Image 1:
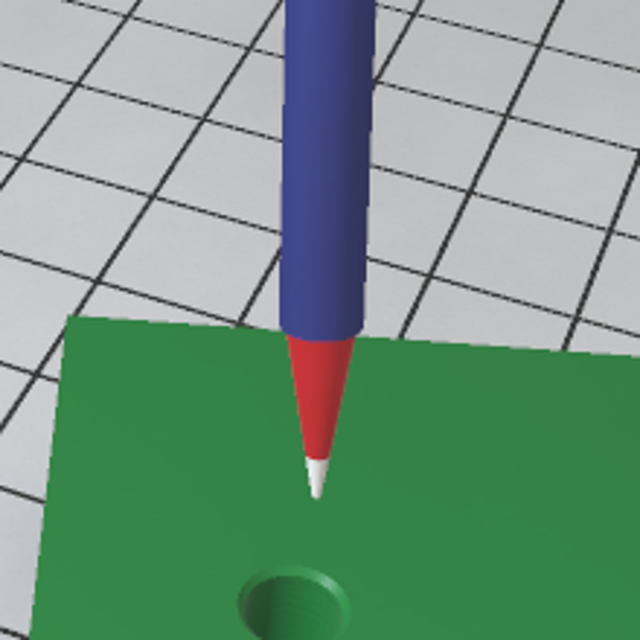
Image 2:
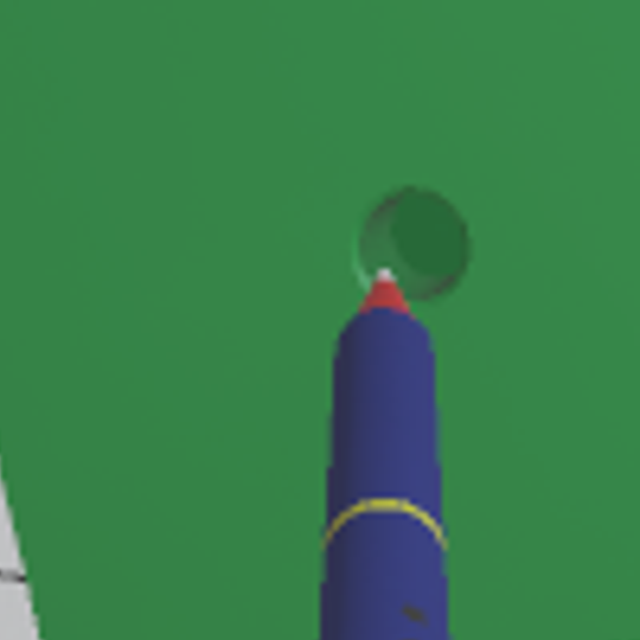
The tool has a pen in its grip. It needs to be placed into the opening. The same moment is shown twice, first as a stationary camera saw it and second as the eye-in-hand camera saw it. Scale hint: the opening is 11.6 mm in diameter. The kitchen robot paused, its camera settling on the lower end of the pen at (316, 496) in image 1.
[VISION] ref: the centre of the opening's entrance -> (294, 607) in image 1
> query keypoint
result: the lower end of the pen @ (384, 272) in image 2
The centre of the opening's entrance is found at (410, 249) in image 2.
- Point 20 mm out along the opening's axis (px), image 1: (312, 489)
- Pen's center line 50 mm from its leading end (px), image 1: (328, 69)
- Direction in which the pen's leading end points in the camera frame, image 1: [0.03, 0.89, 0.45]
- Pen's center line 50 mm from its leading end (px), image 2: (384, 495)
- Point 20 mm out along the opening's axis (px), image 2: (387, 265)
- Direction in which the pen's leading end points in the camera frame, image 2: [0.00, -0.55, 0.84]
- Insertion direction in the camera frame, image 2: [0.13, -0.31, 0.94]
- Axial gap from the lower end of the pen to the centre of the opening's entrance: 18.2 mm
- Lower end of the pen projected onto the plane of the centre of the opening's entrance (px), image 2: (405, 256)
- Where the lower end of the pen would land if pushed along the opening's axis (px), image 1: (299, 603)
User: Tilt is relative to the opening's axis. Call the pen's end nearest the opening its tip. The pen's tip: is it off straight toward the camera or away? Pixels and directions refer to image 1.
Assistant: Toward, by 15°.
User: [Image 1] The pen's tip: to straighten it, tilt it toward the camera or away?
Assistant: Away, by 15°.
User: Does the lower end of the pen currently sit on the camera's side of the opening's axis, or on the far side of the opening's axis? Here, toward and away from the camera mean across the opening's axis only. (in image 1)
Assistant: Far side
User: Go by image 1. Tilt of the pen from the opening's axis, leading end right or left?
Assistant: Right
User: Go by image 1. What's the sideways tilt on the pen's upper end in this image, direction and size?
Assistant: Left, 6°
